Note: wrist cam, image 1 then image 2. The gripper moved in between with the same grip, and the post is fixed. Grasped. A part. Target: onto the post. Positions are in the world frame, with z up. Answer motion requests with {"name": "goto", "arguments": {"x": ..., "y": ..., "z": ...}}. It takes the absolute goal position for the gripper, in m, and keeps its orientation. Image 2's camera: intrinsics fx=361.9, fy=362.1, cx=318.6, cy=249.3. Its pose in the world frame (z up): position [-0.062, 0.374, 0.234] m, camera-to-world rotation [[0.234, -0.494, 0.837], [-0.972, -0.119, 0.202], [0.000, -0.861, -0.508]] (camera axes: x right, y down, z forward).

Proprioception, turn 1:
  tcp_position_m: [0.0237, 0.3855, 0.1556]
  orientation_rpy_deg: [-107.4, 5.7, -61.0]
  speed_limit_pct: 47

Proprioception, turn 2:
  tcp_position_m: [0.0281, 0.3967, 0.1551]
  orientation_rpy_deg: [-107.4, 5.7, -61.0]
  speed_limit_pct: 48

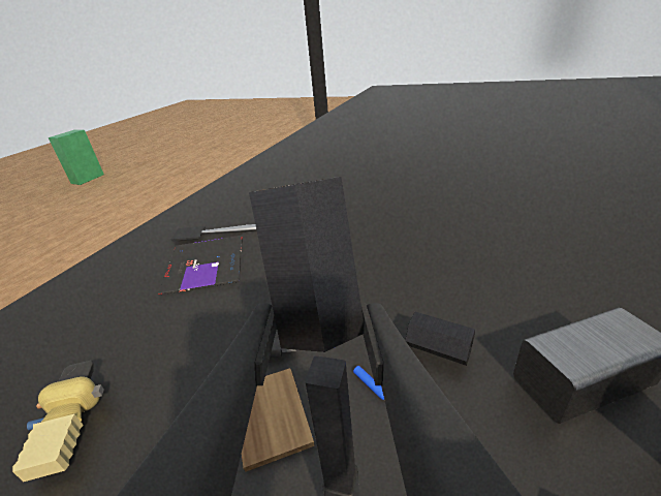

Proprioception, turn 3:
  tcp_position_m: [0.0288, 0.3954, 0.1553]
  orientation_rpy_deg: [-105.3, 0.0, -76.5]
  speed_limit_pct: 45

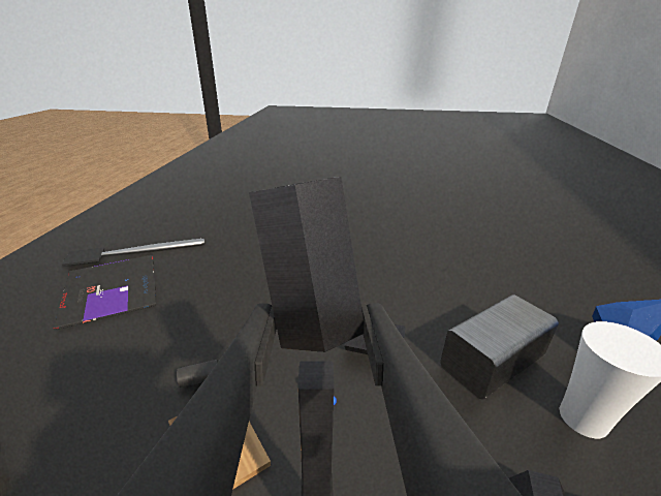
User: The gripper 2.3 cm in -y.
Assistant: {"name": "goto", "arguments": {"x": 0.0288, "y": 0.3724, "z": 0.1553}}
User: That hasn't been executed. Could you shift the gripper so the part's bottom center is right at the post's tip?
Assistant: {"name": "goto", "arguments": {"x": 0.0320, "y": 0.3982, "z": 0.1307}}
